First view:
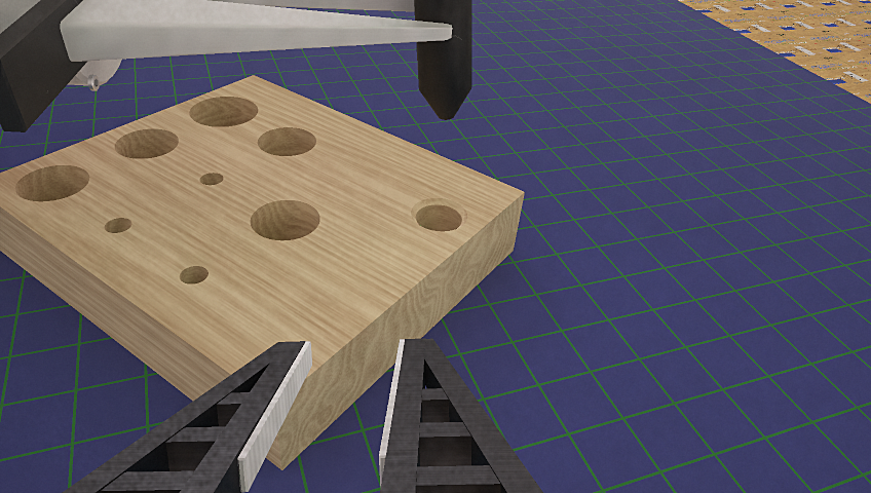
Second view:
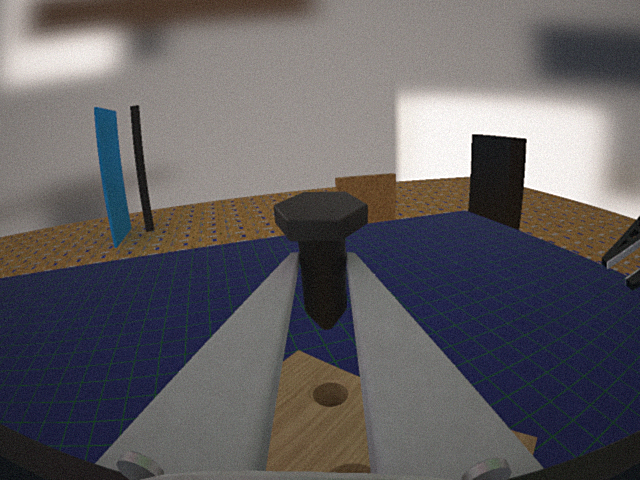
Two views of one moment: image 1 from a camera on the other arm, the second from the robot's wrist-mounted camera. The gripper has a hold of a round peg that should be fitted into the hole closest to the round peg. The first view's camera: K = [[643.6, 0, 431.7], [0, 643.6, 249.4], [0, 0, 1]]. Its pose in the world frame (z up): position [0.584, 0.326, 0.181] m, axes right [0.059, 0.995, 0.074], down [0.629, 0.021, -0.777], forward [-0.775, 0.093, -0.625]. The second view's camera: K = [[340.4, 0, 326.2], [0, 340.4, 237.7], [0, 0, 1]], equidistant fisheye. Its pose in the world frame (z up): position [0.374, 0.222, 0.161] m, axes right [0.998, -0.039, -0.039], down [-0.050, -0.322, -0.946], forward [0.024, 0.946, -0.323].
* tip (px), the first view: (446, 116)
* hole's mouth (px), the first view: (439, 214)
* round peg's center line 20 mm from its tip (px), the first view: (444, 62)
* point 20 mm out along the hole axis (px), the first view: (443, 171)
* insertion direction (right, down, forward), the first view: [-0.07, 0.78, 0.62]
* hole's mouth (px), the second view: (330, 391)
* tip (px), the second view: (326, 325)
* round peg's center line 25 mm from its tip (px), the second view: (324, 279)
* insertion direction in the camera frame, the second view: [0.04, 0.95, 0.32]
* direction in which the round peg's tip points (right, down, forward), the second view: [0.05, 0.90, 0.43]
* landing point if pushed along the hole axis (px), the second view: (330, 392)
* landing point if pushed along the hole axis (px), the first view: (436, 213)
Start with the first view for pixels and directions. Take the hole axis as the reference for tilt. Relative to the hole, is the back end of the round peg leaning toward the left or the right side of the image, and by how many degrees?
Toward the left side, 7 degrees
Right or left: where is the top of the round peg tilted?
left
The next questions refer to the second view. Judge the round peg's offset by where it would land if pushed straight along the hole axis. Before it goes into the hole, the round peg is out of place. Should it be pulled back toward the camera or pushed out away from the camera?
Pushed out
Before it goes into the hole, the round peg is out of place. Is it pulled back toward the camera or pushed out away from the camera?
Pulled back
